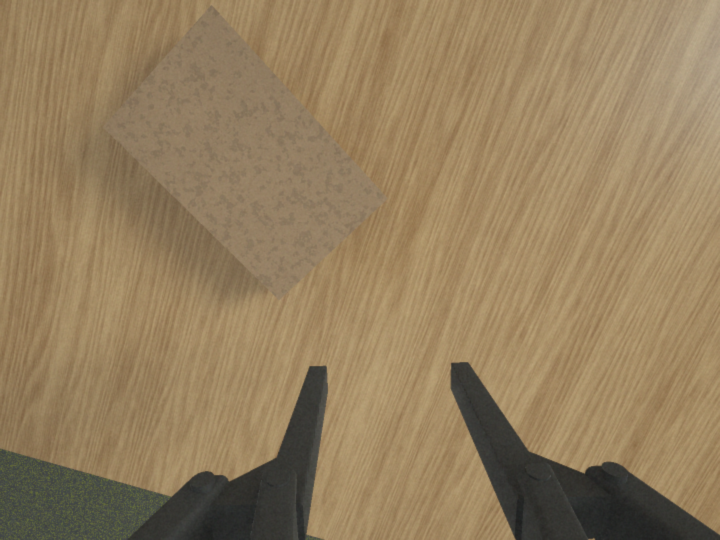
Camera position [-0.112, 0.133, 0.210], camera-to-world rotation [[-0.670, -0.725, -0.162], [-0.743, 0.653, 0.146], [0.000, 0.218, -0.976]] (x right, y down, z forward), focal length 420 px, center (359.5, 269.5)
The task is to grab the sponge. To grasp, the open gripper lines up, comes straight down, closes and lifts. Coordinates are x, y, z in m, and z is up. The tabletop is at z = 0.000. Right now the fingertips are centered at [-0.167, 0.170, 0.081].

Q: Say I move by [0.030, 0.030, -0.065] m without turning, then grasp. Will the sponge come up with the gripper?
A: No.
